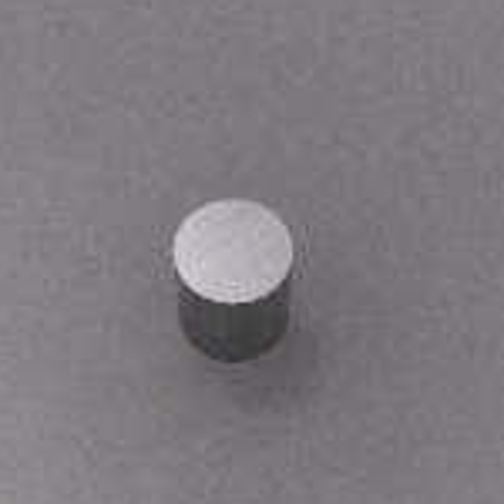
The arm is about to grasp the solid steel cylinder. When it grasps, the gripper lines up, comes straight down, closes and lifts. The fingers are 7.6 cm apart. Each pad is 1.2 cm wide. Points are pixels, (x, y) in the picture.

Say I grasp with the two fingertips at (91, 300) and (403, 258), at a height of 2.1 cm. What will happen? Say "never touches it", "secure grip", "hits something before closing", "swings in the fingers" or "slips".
secure grip
